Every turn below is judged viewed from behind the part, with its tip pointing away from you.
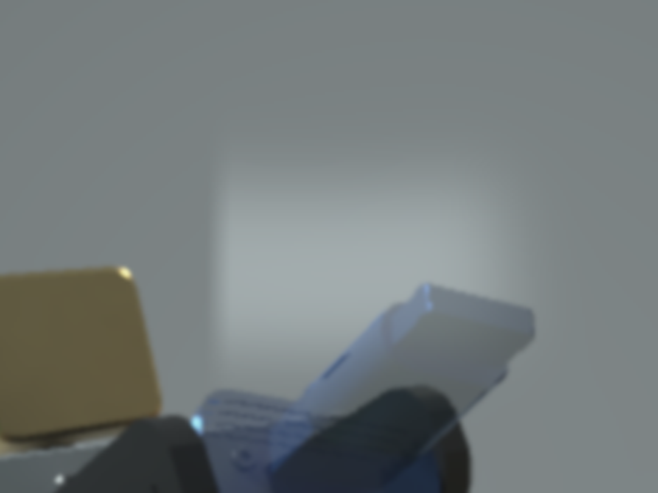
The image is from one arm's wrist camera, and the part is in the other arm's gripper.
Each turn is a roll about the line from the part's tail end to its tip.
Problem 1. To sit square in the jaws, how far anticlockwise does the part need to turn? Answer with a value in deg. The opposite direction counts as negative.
-17
